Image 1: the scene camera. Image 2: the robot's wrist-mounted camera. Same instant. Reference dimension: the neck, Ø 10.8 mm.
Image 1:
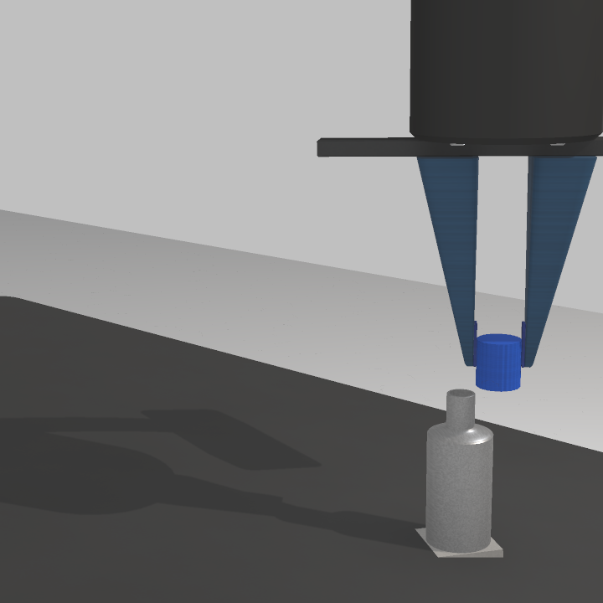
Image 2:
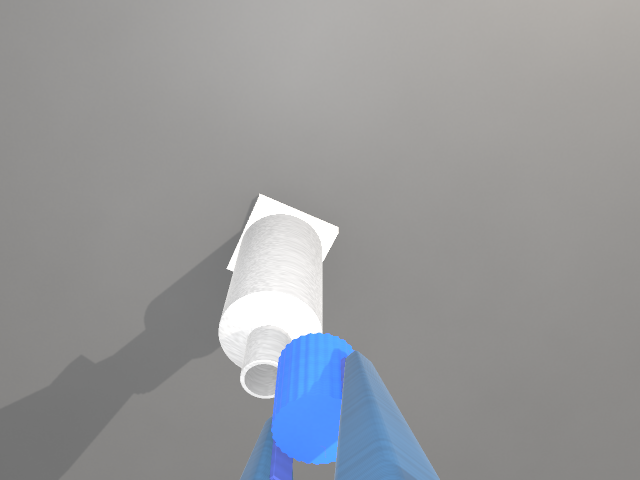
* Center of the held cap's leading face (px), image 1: (497, 385)
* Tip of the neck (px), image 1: (460, 393)
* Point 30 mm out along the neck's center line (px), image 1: (462, 315)
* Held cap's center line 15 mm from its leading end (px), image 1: (498, 346)
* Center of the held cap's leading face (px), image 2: (318, 365)
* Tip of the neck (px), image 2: (264, 380)
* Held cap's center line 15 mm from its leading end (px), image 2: (318, 419)
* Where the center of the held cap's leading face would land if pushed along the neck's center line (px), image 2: (318, 352)
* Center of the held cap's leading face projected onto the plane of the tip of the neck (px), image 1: (497, 396)

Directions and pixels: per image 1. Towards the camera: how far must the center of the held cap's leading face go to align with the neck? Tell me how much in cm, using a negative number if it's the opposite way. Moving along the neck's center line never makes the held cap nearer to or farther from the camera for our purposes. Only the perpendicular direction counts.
-0.23

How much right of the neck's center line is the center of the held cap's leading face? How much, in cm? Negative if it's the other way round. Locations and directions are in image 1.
1.37

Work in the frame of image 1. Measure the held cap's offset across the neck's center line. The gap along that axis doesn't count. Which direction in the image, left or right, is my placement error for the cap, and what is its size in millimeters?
Right, 13.7 mm
